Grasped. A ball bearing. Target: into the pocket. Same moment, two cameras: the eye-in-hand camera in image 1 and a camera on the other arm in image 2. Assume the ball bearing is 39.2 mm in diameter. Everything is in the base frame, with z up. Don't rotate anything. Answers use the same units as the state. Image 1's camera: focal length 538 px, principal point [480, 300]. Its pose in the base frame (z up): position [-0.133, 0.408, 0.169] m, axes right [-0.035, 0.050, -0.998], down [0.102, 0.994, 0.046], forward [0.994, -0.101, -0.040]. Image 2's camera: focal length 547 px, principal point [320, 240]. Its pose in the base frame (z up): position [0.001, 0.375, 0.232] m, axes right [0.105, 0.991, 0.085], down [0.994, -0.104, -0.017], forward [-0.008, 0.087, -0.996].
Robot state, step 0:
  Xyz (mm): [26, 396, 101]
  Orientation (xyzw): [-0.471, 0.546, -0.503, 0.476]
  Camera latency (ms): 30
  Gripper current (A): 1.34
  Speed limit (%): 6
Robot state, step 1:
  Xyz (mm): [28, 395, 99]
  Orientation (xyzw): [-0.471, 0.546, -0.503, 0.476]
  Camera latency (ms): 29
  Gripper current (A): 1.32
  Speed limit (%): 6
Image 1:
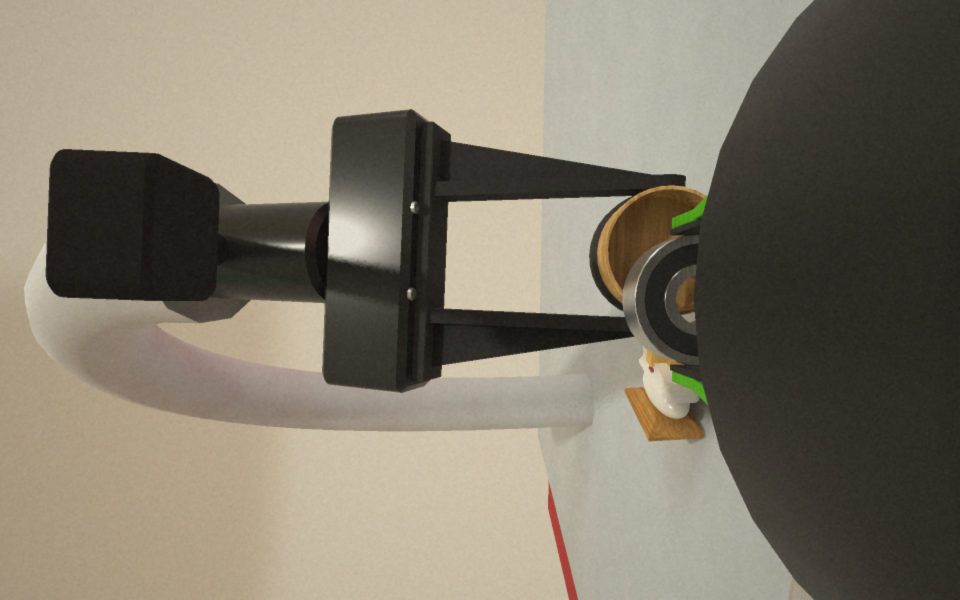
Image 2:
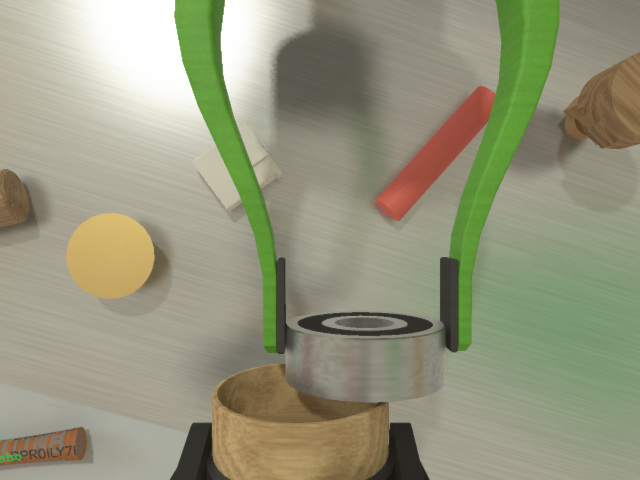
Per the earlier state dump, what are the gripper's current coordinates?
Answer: [28, 395, 99]
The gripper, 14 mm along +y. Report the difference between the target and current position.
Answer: [0, 14, 0]
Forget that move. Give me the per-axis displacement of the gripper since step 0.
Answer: [2, -1, -2]
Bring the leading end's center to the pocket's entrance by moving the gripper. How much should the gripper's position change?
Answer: [0, -16, 3]
